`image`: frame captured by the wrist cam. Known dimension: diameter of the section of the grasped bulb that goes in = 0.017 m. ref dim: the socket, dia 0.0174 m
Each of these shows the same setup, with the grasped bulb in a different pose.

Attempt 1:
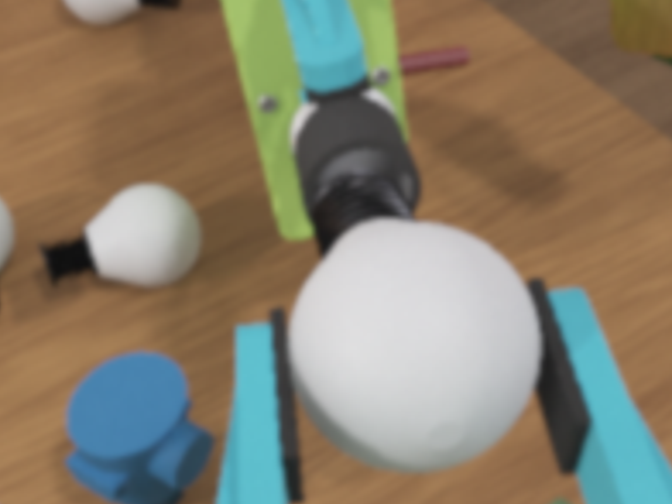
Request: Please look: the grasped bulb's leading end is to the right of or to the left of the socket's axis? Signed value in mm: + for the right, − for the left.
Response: -1.6

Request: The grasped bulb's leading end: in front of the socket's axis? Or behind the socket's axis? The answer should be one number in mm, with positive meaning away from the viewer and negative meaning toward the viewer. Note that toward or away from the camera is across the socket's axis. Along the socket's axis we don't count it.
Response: -1.3

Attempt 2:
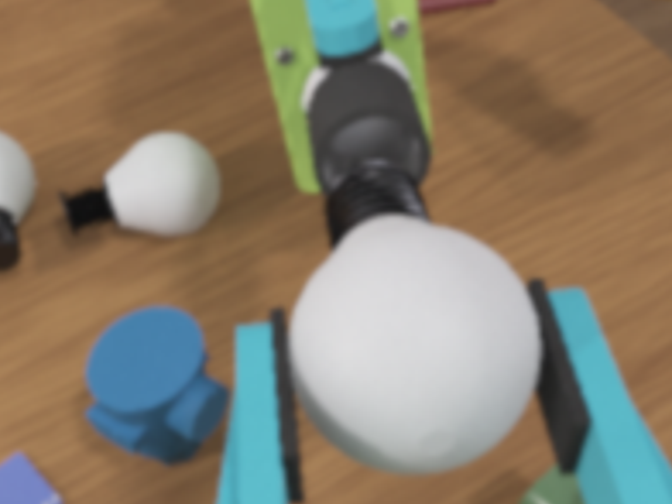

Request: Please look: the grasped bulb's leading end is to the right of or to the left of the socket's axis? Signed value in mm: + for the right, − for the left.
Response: -1.6

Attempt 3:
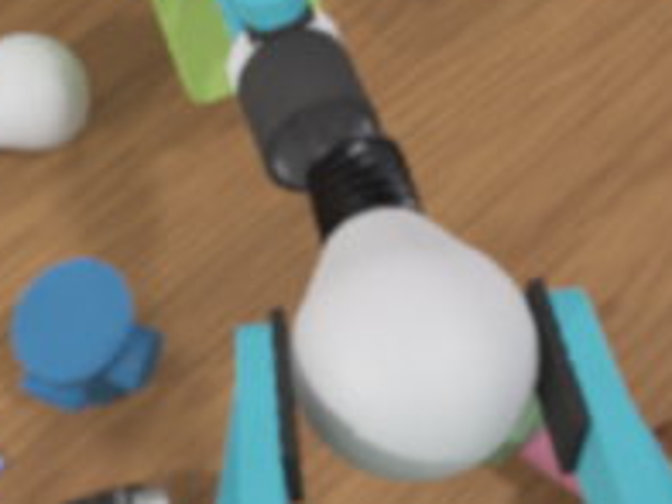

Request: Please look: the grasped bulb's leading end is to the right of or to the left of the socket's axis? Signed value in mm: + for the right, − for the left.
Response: 3.4

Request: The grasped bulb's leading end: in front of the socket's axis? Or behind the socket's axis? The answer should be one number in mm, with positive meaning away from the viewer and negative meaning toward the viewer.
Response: -3.7
